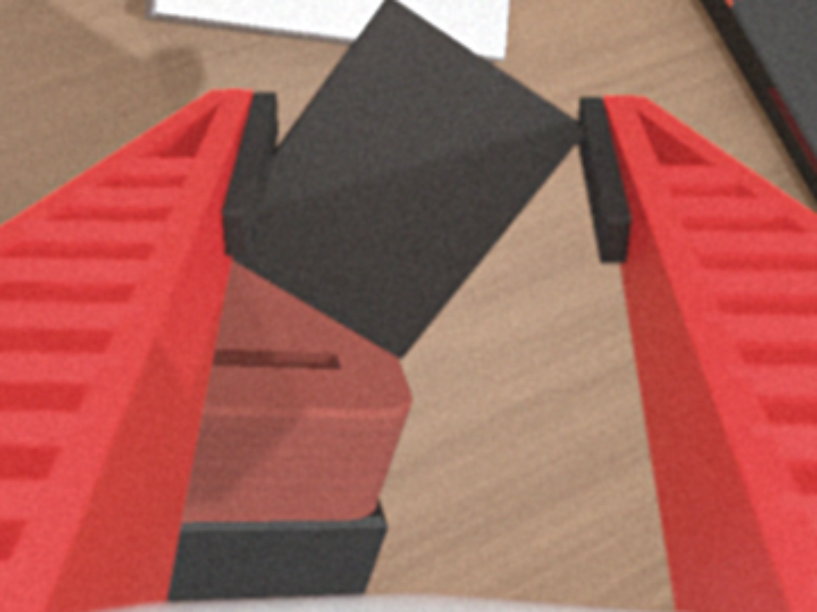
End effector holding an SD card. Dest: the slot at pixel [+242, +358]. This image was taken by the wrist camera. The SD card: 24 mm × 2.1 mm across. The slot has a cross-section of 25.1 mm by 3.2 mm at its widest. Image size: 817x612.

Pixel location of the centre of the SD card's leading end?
[307, 300]
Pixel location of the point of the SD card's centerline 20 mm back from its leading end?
[417, 156]
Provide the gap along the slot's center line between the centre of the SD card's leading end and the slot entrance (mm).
21
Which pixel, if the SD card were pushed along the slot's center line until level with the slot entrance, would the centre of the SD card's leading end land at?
[263, 450]
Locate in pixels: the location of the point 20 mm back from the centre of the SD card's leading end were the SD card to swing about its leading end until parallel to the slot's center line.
[354, 137]
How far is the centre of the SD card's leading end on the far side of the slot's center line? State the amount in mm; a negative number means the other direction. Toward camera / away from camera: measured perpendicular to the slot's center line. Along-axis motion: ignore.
-15
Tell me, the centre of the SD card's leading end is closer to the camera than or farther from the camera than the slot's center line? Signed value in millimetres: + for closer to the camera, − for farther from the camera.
15
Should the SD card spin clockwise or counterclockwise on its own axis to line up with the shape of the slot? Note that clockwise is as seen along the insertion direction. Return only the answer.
Counterclockwise
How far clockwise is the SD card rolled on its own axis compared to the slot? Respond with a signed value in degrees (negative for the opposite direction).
16
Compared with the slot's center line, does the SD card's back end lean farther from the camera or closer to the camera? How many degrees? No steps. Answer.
7 degrees farther
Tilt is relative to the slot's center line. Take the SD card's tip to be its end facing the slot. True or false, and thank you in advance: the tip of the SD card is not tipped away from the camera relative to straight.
True
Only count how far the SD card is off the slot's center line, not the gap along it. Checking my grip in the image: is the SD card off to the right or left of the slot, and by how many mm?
Right, 5 mm
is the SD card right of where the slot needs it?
yes
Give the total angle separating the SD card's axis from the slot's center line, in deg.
21
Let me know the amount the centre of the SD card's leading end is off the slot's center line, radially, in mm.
16
